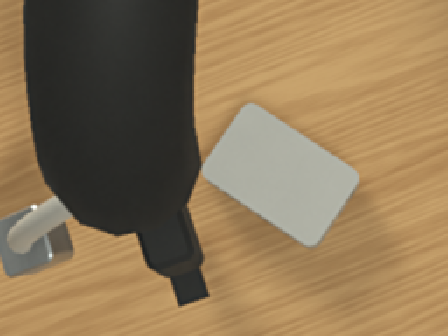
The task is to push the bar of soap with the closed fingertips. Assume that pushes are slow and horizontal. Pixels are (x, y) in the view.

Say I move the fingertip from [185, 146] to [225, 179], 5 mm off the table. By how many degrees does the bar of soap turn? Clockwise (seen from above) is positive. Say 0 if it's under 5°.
-12

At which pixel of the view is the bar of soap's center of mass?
[281, 176]

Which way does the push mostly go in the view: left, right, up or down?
right
